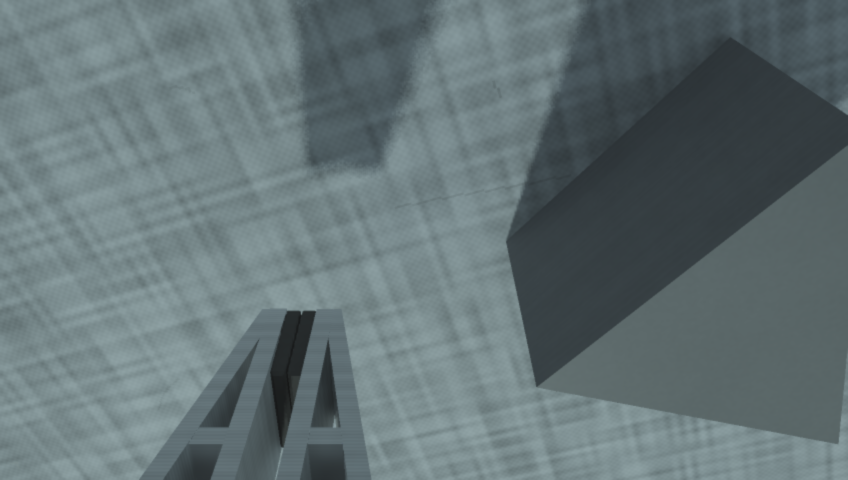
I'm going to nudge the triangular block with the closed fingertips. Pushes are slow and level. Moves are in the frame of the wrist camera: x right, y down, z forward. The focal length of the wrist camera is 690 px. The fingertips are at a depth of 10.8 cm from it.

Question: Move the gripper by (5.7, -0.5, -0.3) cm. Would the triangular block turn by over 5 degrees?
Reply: Yes.

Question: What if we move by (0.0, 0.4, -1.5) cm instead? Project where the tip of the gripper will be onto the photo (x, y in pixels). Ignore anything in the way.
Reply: (286, 393)
